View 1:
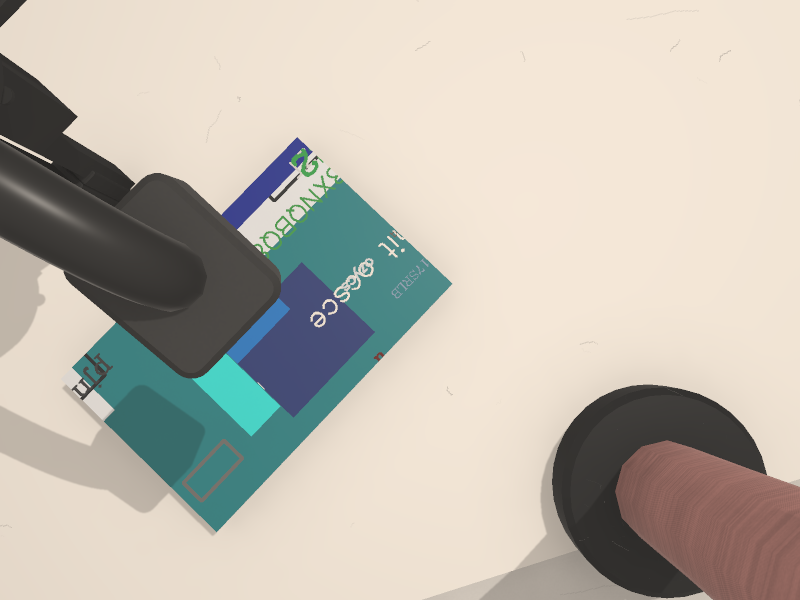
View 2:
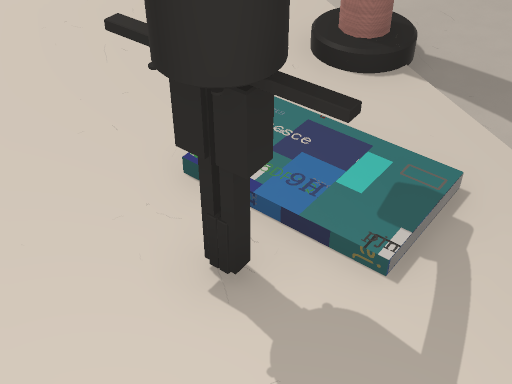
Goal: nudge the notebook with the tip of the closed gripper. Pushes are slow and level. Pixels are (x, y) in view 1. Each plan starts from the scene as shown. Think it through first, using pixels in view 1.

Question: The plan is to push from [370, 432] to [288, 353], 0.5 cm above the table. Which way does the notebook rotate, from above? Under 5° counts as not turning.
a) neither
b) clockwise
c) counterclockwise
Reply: Center of mass: [260, 331]
Looking along the push, its line passes 0.1 cm right of the center of mass.
That leaves almost no lever to turn it.
Answer: a

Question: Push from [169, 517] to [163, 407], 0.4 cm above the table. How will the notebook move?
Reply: Center of mass: [260, 331]
Looking along the push, its line passes 4.7 cm left of the center of mass.
Pushing on the left turns it clockwise.
Answer: It slides, and turns clockwise by about 15° (seen from above).

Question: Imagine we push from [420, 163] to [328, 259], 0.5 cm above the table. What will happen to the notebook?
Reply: Center of mass: [260, 331]
Looking along the push, its line passes 0.1 cm right of the center of mass.
That leaves almost no lever to turn it.
Answer: It slides along with almost no turn.

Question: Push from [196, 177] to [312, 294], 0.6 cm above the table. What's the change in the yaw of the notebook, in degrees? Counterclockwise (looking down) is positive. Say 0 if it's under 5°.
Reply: Center of mass: [260, 331]
Looking along the push, its line passes 2.9 cm left of the center of mass.
Pushing on the left turns it clockwise.
Answer: -27

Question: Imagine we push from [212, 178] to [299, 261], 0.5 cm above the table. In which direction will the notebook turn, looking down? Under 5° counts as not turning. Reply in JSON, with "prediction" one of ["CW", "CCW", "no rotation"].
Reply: Center of mass: [260, 331]
Looking along the push, its line passes 3.5 cm left of the center of mass.
Pushing on the left turns it clockwise.
Answer: {"prediction": "CW"}
